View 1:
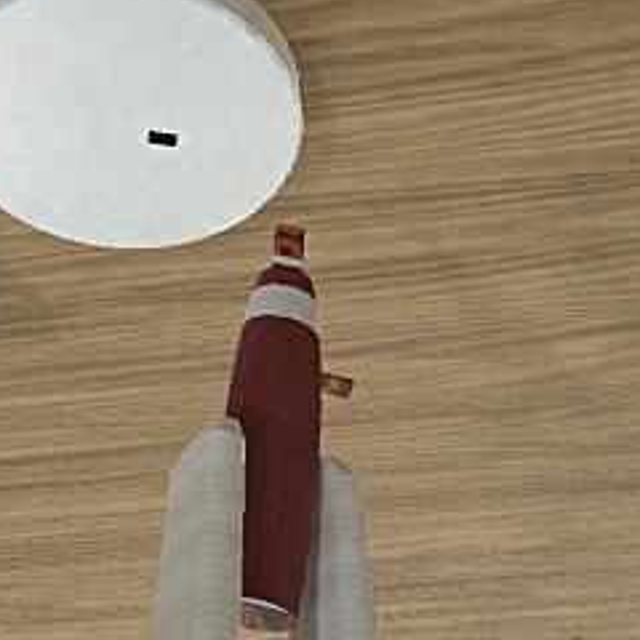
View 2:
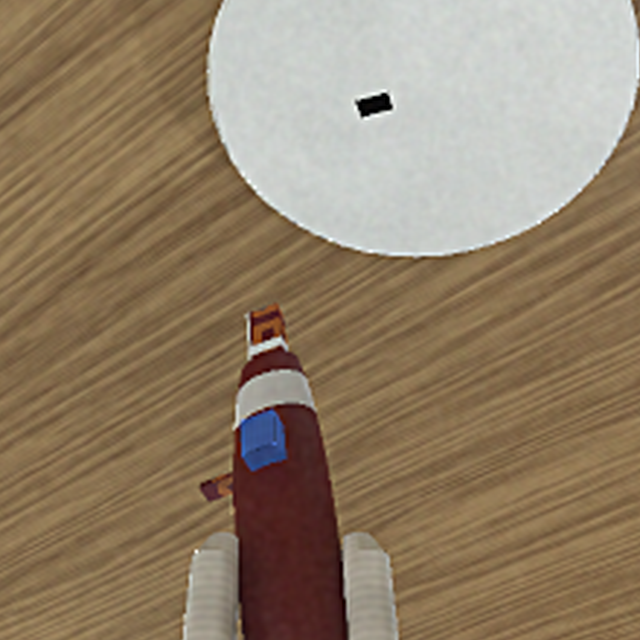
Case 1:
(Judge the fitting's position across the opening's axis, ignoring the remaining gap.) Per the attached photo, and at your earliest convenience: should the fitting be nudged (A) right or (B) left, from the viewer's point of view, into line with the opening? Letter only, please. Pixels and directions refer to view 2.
A
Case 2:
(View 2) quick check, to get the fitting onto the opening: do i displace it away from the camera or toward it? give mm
toward the camera, 16.0 mm
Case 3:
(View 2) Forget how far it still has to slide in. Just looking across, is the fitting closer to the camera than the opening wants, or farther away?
farther away
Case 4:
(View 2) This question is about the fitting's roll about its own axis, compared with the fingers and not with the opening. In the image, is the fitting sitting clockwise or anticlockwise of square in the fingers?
anticlockwise
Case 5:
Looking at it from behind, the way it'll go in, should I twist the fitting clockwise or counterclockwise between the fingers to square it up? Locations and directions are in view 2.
clockwise
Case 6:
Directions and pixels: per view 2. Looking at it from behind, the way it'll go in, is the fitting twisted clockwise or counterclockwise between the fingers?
counterclockwise
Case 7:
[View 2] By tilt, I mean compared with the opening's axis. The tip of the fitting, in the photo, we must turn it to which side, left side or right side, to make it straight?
right
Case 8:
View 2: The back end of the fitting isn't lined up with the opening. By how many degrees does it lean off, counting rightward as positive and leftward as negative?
+10°
